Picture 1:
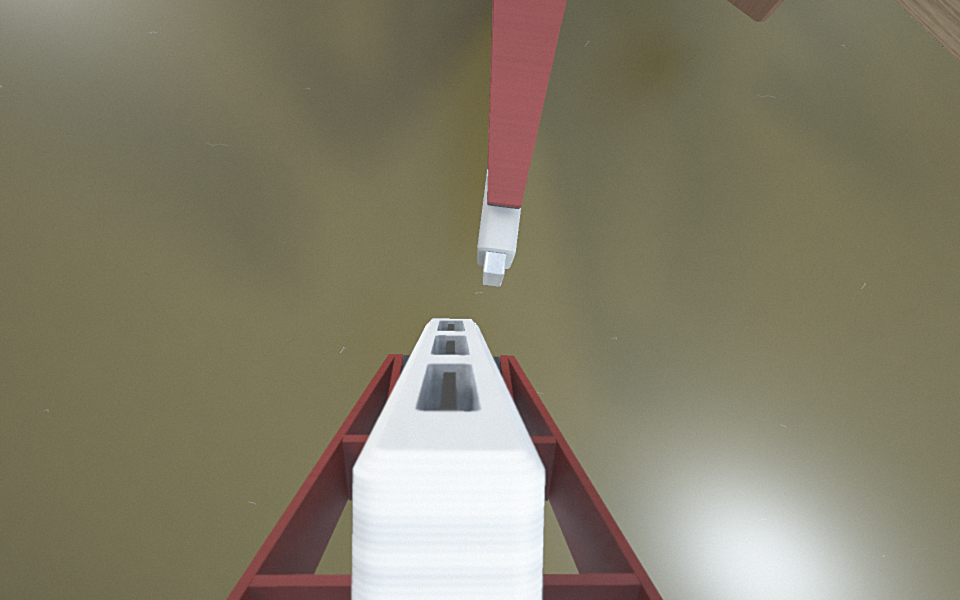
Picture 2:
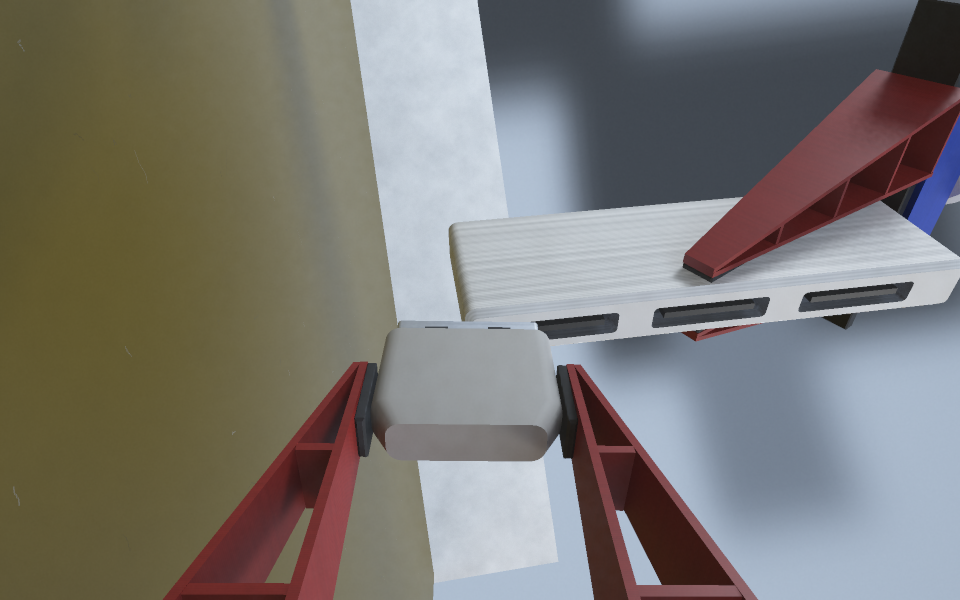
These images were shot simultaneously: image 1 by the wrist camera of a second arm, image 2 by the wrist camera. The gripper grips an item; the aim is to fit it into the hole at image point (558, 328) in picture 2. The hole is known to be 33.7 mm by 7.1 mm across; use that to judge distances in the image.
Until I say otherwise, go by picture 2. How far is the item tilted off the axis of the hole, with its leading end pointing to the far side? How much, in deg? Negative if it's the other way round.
8
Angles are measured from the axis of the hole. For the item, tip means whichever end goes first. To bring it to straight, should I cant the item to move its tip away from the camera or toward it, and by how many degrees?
Tip toward the camera, 8°
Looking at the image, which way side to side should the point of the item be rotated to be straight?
Left
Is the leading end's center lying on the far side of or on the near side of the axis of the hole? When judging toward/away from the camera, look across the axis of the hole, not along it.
Near side
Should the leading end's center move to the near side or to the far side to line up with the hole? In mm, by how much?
18.4 mm to the far side
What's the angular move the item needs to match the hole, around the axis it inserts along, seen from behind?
3 degrees counterclockwise
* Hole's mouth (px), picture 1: [451, 325]
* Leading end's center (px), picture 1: [492, 280]
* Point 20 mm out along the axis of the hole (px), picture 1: [452, 253]
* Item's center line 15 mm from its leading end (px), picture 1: [498, 234]
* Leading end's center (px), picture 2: [467, 332]
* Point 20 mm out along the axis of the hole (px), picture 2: [577, 380]
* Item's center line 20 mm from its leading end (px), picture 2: [467, 385]
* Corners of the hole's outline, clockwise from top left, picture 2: [497, 325], [619, 312], [616, 332], [497, 345]
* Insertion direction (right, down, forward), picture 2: [-0.14, -0.60, 0.79]
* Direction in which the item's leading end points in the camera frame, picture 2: [-0.01, -0.52, 0.86]
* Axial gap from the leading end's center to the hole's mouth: 12.4 mm
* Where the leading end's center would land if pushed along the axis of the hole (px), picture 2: [461, 300]
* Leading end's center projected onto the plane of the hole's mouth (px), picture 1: [491, 318]
